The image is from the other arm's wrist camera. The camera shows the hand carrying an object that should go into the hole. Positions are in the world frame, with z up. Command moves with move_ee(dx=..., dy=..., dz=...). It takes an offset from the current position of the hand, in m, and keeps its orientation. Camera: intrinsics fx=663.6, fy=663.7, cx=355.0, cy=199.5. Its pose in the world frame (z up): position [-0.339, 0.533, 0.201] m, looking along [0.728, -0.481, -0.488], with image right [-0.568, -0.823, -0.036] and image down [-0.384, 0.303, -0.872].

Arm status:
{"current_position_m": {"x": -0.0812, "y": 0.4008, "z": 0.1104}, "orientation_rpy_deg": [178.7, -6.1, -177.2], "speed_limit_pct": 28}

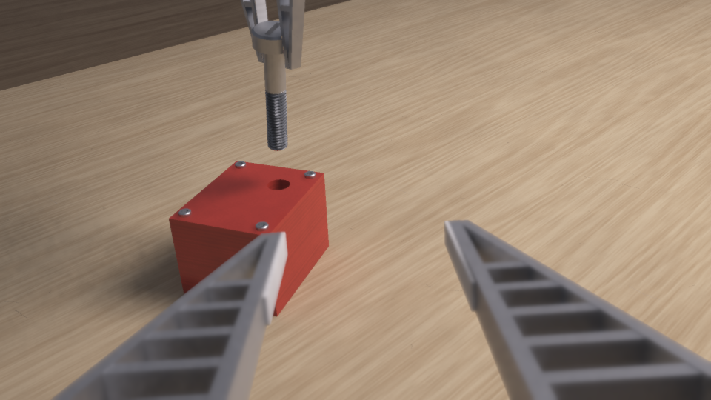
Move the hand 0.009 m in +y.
move_ee(dx=0.0000, dy=0.0090, dz=0.0000)
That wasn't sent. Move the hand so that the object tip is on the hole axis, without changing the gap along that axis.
move_ee(dx=0.0002, dy=0.0017, dz=0.0000)
